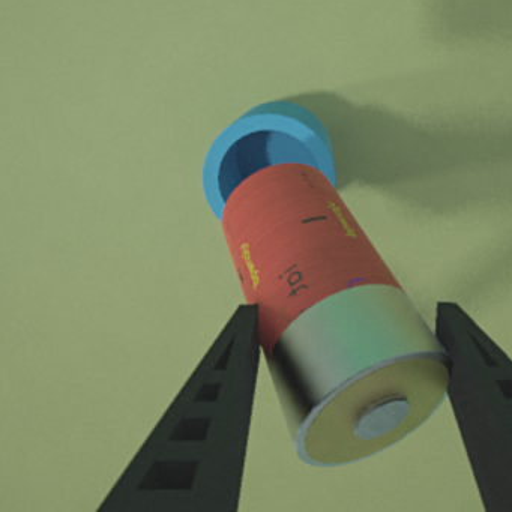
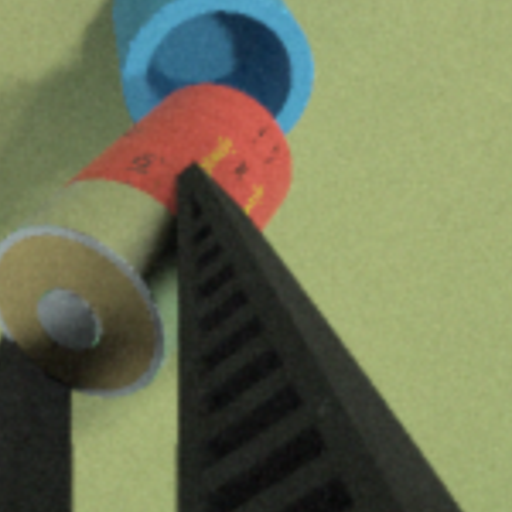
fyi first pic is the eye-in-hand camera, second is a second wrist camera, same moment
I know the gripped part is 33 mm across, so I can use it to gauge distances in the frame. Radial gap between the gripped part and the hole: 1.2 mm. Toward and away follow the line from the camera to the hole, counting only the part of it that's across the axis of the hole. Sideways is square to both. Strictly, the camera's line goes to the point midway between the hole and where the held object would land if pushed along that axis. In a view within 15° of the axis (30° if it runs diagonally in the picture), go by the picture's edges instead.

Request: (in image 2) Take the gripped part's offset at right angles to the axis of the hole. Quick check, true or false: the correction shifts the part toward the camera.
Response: True

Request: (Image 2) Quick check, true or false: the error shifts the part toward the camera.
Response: False

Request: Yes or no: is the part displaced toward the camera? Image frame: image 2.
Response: No

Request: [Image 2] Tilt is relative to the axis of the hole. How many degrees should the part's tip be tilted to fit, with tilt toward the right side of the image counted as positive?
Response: -29°

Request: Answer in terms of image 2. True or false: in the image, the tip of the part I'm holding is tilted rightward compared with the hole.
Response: True

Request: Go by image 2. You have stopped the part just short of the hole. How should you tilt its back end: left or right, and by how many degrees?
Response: Right, 29°

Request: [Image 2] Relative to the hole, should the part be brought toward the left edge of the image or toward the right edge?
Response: It should be brought toward the right edge.

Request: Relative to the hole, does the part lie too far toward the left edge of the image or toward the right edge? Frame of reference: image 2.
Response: It lies too far toward the left edge.

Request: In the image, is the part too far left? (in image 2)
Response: Yes

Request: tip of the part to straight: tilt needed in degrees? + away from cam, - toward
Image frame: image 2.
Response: -11°
